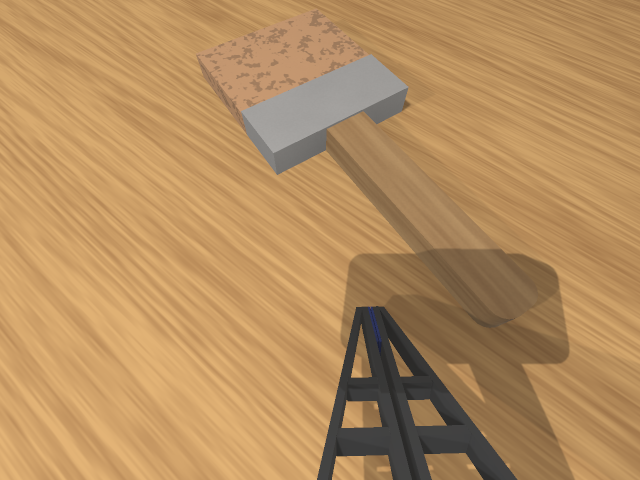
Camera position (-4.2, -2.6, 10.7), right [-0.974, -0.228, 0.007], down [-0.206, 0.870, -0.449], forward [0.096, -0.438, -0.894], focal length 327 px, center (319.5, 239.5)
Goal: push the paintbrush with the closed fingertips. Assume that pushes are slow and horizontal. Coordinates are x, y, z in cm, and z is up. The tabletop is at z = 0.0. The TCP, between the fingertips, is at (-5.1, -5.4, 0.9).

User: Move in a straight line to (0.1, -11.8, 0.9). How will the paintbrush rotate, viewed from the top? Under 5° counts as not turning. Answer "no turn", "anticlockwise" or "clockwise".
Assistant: clockwise

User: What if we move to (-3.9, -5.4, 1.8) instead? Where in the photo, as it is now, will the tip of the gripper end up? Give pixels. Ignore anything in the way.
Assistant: (329, 295)

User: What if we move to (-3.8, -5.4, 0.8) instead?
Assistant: (324, 304)
